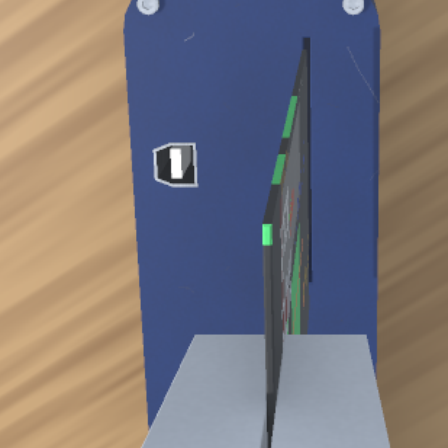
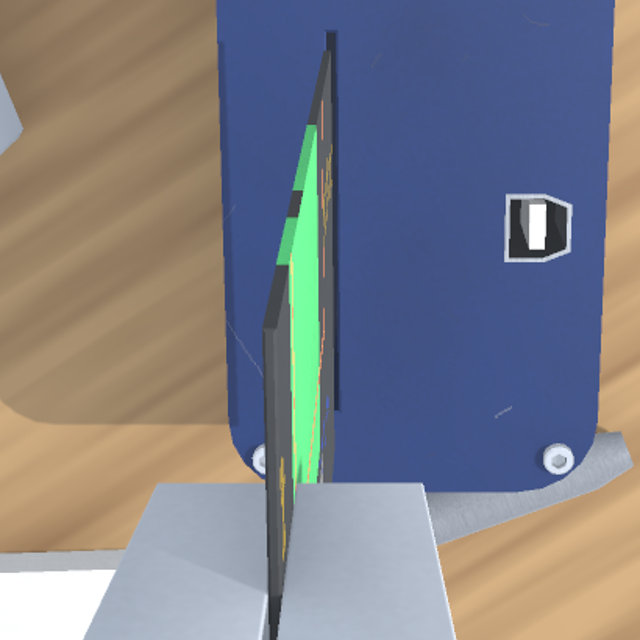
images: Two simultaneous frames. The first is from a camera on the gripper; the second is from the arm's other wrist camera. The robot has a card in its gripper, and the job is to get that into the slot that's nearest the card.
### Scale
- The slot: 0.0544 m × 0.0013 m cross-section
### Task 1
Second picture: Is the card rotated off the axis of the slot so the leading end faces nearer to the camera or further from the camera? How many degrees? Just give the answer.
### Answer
0°
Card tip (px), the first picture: [305, 183]
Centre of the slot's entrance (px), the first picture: [308, 164]
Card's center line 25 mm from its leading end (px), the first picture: [300, 233]
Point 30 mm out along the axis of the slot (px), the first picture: [301, 220]
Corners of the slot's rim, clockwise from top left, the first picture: [303, 43], [310, 43], [312, 278], [306, 278]
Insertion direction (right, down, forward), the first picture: [0.00, -0.25, 0.97]
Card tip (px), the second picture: [329, 257]
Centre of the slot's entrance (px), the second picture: [332, 228]
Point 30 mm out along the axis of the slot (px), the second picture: [323, 312]
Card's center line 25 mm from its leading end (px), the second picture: [320, 336]
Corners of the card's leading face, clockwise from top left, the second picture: [323, 61], [330, 61], [334, 439], [327, 439]
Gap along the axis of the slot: 1.14 cm
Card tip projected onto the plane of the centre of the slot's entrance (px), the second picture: [332, 228]
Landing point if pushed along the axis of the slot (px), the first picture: [308, 164]
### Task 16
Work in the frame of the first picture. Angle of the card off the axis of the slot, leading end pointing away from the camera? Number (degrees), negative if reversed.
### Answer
0
